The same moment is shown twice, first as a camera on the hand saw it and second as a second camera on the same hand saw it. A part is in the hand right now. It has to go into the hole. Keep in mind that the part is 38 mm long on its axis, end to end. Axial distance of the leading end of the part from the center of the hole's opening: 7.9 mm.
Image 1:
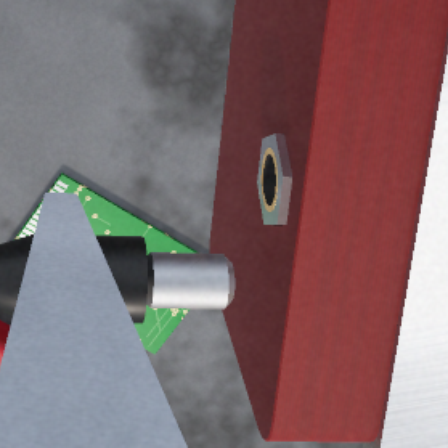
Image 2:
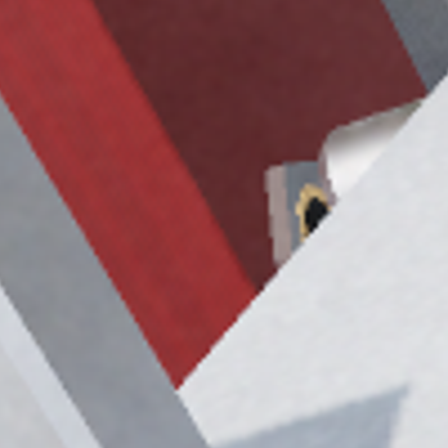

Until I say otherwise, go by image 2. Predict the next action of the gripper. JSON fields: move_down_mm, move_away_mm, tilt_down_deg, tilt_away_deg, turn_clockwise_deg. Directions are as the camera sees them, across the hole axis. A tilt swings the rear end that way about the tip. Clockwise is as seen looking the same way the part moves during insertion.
{"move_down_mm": 4.2, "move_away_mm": 16.6, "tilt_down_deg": 0, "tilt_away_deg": 0, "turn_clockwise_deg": 0}

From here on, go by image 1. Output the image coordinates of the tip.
(230, 281)

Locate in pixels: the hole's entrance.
(269, 179)

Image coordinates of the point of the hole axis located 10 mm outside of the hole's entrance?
(210, 177)

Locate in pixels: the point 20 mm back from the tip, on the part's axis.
(103, 278)

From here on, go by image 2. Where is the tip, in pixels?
(336, 188)

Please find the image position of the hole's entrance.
(328, 248)

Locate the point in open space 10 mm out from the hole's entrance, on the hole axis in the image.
(441, 209)

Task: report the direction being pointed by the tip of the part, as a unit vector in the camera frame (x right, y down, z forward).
[-0.92, 0.32, 0.22]

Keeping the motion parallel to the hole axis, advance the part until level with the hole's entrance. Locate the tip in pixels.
(239, 221)

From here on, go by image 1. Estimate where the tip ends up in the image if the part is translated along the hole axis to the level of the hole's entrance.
(280, 282)

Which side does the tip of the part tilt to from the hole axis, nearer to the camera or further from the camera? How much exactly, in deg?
0°
